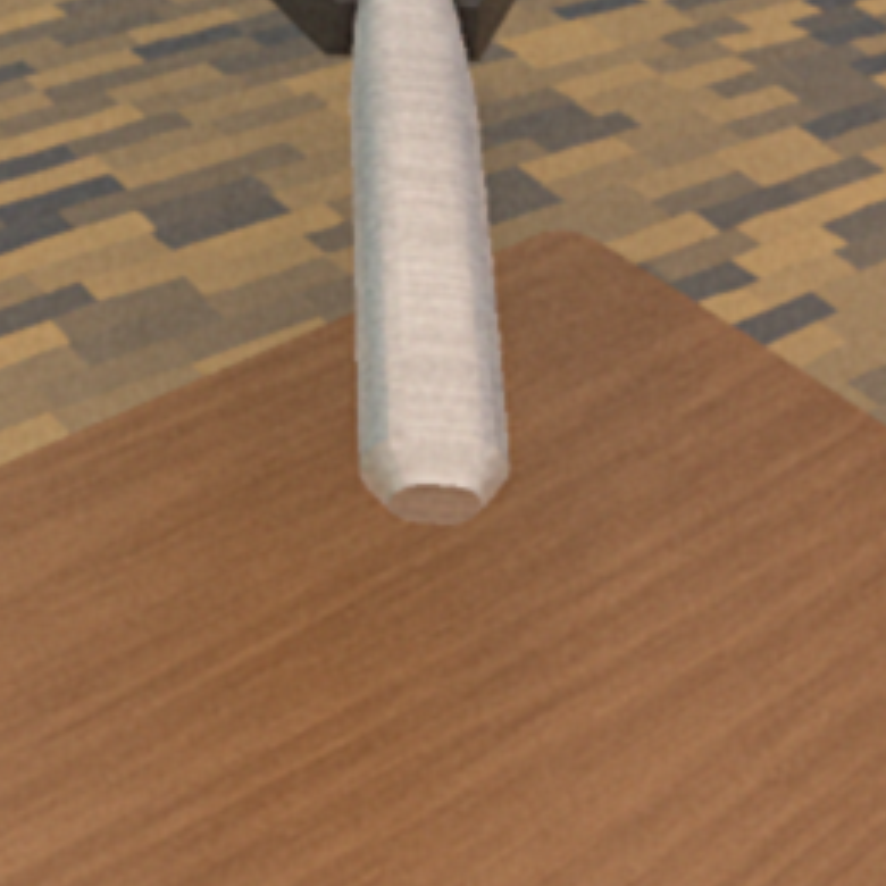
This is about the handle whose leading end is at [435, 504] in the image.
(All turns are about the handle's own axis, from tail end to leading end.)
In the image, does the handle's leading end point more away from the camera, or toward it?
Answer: Toward

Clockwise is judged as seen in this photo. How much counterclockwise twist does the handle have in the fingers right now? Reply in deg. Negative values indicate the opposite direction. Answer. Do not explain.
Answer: -5
